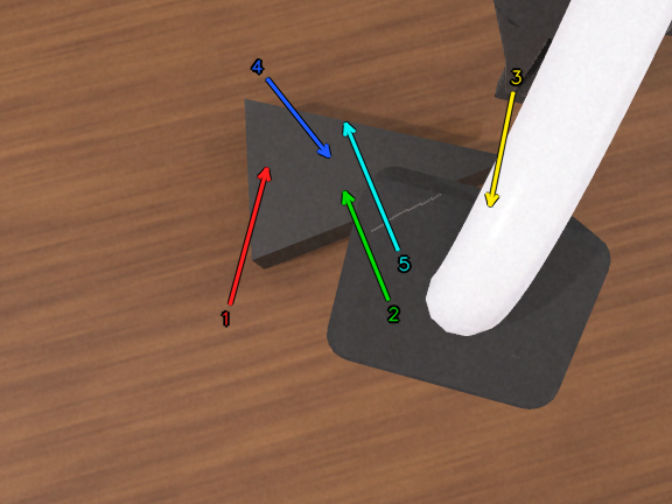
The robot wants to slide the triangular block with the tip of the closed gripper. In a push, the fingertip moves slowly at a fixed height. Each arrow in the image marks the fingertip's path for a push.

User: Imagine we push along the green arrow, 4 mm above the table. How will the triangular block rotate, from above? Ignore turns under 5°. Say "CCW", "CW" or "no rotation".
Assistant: no rotation
